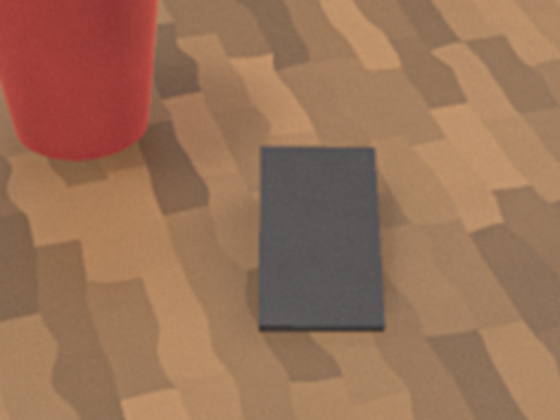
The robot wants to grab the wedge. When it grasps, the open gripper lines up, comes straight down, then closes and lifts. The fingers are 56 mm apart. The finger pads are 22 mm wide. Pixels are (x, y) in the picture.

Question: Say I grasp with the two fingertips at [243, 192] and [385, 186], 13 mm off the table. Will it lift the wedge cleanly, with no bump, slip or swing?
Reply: Yes
